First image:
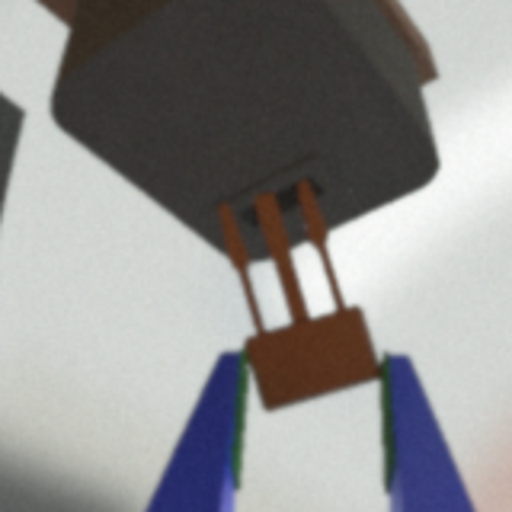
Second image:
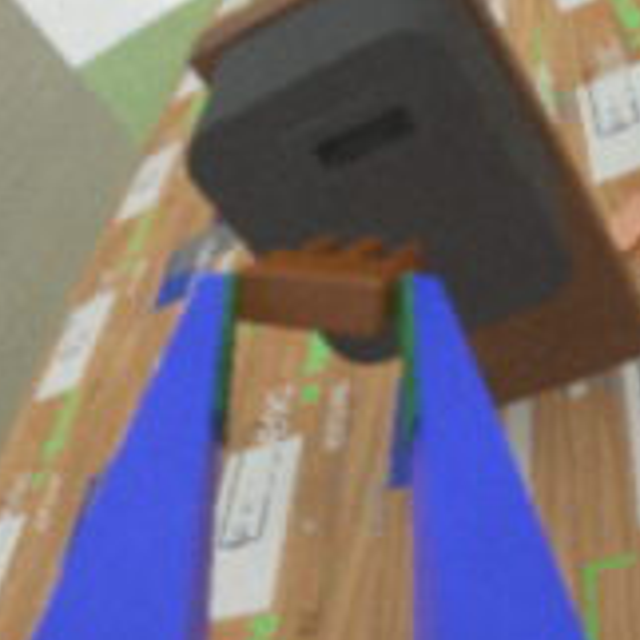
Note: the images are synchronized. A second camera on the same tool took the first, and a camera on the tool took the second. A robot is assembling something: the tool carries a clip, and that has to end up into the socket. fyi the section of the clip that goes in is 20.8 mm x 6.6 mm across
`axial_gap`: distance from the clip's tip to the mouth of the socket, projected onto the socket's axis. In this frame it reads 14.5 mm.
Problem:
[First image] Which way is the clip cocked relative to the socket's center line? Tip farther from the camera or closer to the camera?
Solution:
Closer
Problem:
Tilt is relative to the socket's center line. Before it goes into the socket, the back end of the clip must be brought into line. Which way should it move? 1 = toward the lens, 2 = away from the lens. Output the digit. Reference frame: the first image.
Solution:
1
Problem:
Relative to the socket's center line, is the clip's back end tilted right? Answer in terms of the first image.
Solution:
Yes
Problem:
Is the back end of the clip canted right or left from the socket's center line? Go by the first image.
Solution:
Right
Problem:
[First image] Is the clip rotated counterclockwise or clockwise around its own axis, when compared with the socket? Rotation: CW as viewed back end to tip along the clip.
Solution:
Clockwise
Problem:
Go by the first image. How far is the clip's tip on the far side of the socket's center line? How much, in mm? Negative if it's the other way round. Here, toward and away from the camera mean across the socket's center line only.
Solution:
-17.4
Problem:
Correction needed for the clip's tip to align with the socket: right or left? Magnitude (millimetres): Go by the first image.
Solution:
3.7 mm right
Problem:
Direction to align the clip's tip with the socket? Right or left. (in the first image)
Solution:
Right
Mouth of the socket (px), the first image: (280, 203)
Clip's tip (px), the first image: (263, 197)
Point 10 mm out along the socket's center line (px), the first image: (282, 234)
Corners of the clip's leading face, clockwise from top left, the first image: (218, 206), (307, 180), (307, 189), (221, 214)
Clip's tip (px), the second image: (375, 254)
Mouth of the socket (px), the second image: (364, 139)
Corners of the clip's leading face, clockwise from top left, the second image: (330, 234), (422, 242), (420, 275), (329, 266)
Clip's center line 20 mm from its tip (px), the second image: (346, 274)
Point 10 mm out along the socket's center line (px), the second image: (361, 166)
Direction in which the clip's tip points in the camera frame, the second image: [0.34, -0.23, 0.91]
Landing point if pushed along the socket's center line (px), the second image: (378, 211)
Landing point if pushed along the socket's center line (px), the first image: (261, 149)
